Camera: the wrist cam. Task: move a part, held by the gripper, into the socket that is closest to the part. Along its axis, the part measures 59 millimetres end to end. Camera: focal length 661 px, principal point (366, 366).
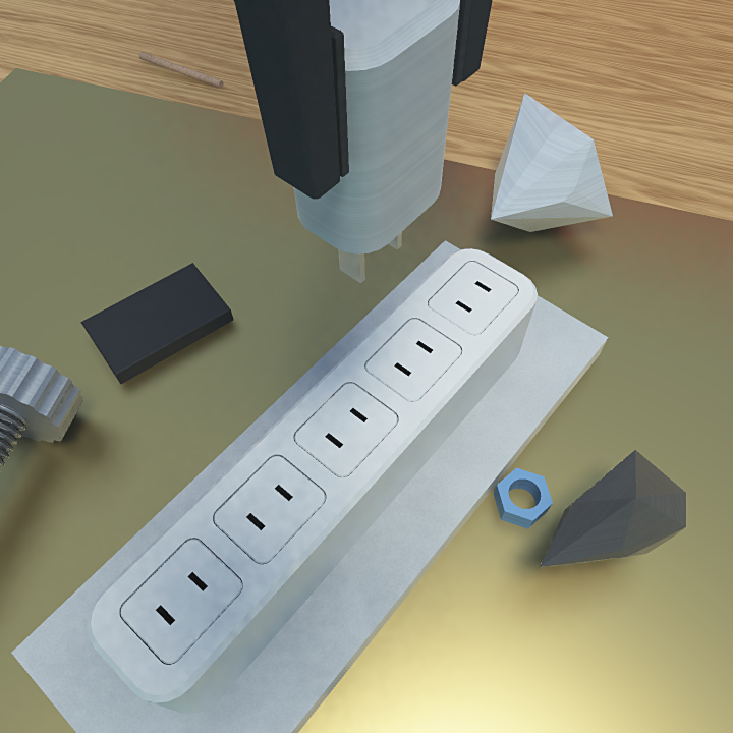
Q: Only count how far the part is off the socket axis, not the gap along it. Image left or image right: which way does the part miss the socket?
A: Image right

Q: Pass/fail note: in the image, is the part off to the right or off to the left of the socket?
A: Off to the right

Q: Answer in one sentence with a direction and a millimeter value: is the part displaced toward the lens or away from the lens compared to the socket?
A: It is displaced 2.6 mm toward the lens.

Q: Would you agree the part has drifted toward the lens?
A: Yes

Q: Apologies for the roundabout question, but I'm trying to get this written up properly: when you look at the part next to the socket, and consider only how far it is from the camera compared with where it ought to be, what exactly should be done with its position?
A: Move it farther from the camera
